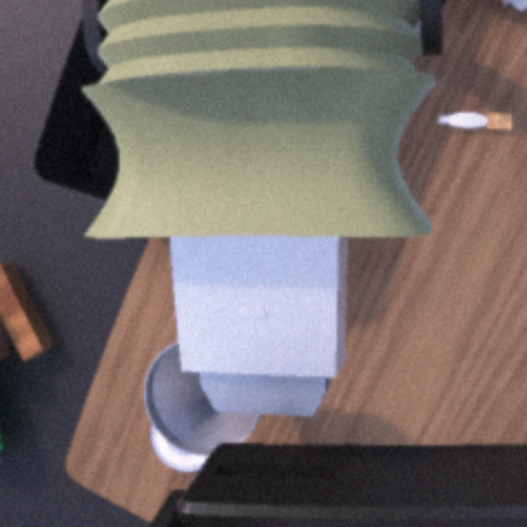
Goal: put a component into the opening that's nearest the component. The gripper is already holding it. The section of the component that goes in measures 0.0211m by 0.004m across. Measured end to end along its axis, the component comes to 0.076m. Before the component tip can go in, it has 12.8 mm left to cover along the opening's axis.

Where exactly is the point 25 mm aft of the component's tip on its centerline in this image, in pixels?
(260, 258)
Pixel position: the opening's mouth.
(275, 471)
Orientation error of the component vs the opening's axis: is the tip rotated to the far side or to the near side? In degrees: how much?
1° to the far side
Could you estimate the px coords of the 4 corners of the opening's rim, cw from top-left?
(219, 464), (338, 466), (336, 477), (212, 475)
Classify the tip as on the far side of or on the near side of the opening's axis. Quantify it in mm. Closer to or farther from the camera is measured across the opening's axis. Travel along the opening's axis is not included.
4 mm to the near side
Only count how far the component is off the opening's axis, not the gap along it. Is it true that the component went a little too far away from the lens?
No
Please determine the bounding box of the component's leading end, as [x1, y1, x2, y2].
[215, 404, 317, 416]
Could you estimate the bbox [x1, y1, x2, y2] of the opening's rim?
[212, 464, 338, 477]
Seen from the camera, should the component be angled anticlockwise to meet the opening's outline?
Yes
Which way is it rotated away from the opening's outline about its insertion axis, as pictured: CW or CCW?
CW
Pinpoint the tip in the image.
(266, 410)
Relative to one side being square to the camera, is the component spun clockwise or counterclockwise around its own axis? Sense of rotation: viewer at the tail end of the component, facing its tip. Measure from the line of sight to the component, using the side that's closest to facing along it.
Clockwise
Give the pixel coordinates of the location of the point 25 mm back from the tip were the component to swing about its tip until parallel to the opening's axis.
(258, 258)
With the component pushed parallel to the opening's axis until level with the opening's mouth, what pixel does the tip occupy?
(271, 481)
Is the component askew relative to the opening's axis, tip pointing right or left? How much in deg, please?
1° left
